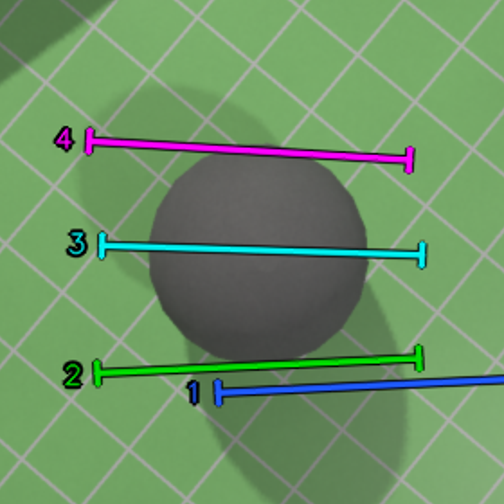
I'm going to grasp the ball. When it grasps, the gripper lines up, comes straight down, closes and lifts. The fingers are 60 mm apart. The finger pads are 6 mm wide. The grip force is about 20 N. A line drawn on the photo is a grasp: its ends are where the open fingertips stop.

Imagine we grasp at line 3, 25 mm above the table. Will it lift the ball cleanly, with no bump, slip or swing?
Yes
